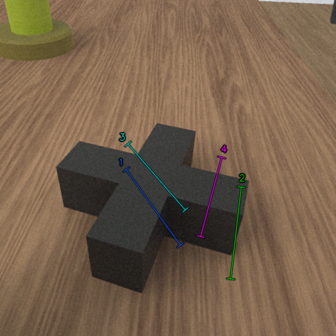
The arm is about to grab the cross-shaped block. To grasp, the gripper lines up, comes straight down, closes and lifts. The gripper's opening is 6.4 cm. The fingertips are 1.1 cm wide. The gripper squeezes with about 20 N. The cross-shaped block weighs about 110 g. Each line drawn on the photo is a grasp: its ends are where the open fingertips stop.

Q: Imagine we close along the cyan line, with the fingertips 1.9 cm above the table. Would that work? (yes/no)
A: no
